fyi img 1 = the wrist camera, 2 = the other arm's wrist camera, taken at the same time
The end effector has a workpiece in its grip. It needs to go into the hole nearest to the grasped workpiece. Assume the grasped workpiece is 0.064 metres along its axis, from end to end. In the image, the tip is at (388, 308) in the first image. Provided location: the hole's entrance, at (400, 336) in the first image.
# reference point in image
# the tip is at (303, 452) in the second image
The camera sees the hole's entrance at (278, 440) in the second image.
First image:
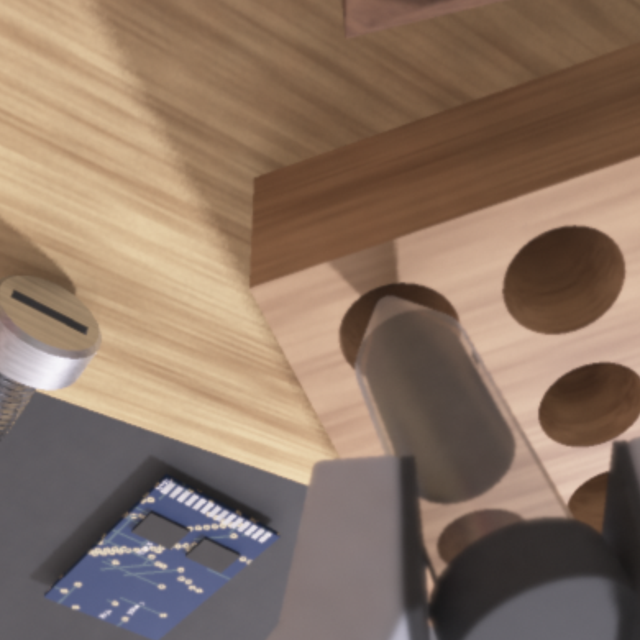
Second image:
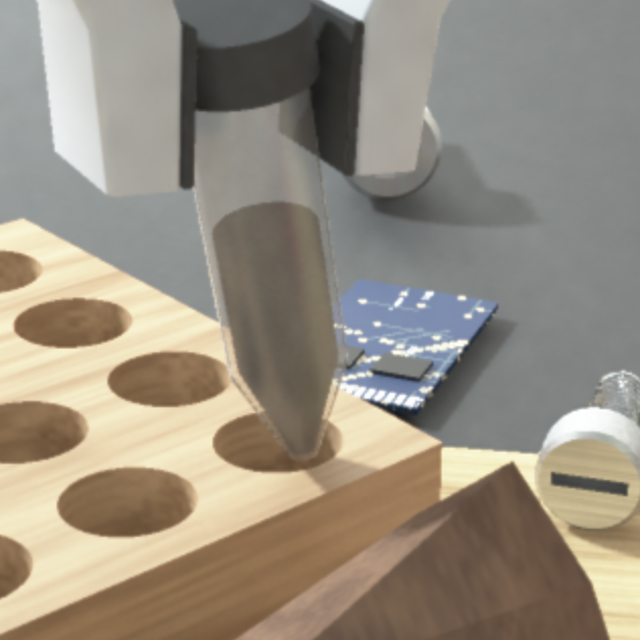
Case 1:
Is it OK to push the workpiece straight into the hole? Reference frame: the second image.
No. Tilt the workpiece's rear end 7° to the right and 6° further from the camera, pivoting on its tip. Shift the workpiece 3.5 mm to the left and 4.4 mm further from the camera. Then push it straight in.

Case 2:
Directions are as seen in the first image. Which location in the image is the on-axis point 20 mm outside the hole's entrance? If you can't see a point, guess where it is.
(415, 422)

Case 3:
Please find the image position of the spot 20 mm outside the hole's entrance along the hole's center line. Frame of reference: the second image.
(274, 312)

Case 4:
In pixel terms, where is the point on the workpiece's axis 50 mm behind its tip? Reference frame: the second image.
(248, 123)

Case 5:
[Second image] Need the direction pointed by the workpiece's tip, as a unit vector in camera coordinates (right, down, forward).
[0.07, 0.79, 0.61]

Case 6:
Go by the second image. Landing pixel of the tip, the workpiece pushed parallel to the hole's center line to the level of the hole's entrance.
(303, 455)

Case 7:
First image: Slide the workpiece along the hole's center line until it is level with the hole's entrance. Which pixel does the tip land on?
(388, 306)
